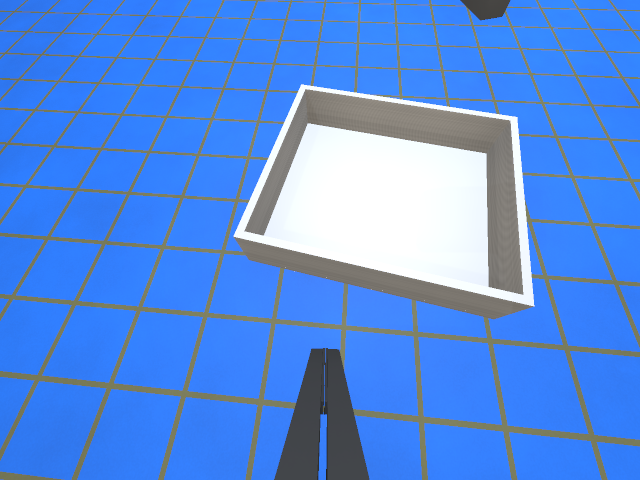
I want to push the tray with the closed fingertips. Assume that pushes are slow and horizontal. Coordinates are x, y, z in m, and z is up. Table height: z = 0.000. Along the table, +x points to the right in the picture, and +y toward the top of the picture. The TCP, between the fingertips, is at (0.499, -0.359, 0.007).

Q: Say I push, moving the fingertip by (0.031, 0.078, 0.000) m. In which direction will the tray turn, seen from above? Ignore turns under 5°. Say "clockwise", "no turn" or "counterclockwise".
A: no turn

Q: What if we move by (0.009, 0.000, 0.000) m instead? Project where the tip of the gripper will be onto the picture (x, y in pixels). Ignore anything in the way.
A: (344, 353)
